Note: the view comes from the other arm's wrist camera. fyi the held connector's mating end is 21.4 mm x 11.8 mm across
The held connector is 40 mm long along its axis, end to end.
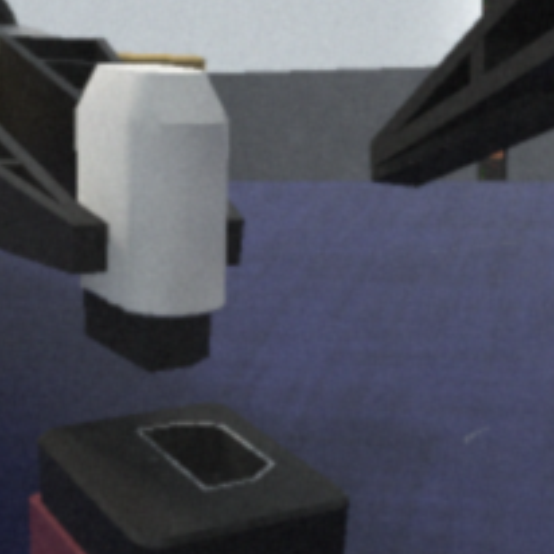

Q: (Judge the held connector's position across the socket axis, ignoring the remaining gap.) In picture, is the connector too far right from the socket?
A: No

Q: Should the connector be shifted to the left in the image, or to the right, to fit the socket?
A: It should be shifted to the right.

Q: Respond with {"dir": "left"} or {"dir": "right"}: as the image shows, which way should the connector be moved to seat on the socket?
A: {"dir": "right"}

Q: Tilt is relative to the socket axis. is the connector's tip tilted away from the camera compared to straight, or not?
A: no

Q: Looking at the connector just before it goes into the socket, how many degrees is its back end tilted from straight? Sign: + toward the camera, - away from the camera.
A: -3°

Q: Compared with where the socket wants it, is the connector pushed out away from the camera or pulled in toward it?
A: Pushed out
